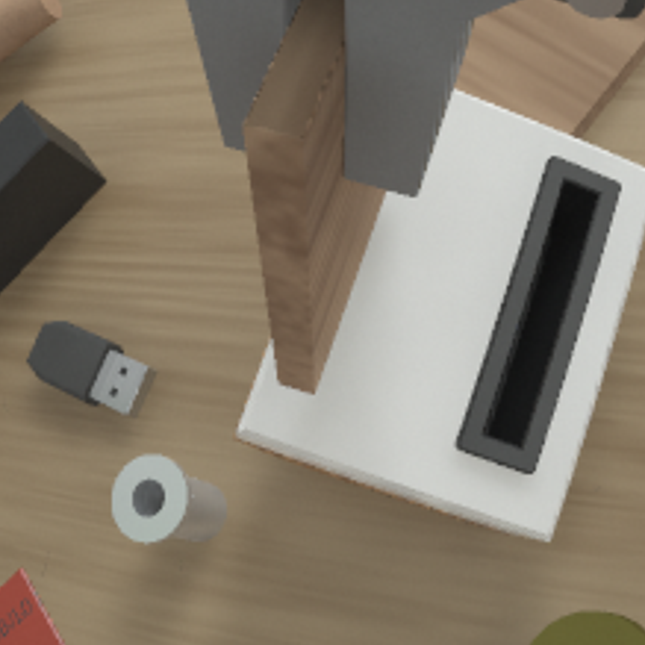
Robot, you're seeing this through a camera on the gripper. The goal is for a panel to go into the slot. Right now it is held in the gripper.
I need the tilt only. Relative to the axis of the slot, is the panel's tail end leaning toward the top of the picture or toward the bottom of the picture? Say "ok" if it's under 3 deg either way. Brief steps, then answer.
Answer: Leading end at (343, 258)
20 mm back along its center line: (345, 188)
If it were straight, that would be at (360, 227)
The difference has a component of 40.4 px toward the top of the picture
At about 7.32 px/mm, that's 40.4 / 7.32 = 5.5 mm
Its tail end leans asin(5.5 / 20) = 16° that way, so its leading end points toward the bottom of the picture
Answer: Up
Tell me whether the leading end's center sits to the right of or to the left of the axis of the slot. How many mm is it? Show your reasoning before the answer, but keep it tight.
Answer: Leading end at (343, 258), slot at (545, 309)
Gap along the axis ≈ 8.7 mm
Pushed straight in, it lands at (337, 269)
Its miss has a component of 207.4 px left
Scale that way ≈ 6.07 px/mm
Offset = 207.4 / 6.07 = 34.2 mm
Answer: Left, 34.2 mm
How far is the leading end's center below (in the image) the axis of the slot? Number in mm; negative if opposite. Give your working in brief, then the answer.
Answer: Leading end at (343, 258), slot at (545, 309)
Gap along the axis ≈ 8.7 mm
Pushed straight in, it lands at (337, 269)
Its miss has a component of 35.9 px toward the top of the picture
Scale that way ≈ 6.12 px/mm
Offset = 35.9 / 6.12 = 5.9 mm
Answer: -5.9
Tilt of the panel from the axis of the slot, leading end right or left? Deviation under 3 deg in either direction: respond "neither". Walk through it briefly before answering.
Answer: Leading end at (343, 258)
20 mm back along its center line: (345, 188)
If it were straight, that would be at (360, 227)
The difference has a component of 14.4 px left
At about 7.54 px/mm, that's 14.4 / 7.54 = 1.9 mm
Its tail end leans asin(1.9 / 20) = 5° that way, so its leading end points right
Answer: Right
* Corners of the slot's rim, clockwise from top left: (565, 179), (599, 193), (521, 447), (484, 434)
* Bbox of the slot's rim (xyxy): [484, 179, 599, 447]
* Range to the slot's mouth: 16.4 cm
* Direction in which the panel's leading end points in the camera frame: [-0.01, 0.40, 0.92]
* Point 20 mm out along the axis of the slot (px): (586, 289)
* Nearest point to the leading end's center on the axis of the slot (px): (562, 301)
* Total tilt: 17 deg
